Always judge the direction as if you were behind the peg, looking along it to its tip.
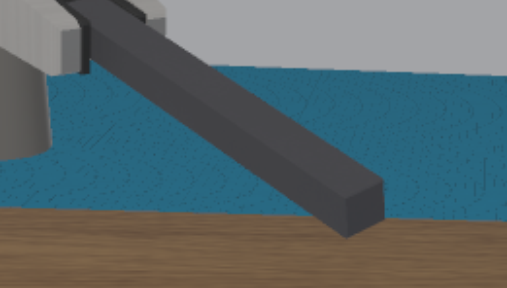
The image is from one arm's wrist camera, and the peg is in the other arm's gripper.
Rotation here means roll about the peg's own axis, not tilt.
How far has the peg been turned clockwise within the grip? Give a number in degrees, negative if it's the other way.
10
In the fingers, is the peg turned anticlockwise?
no
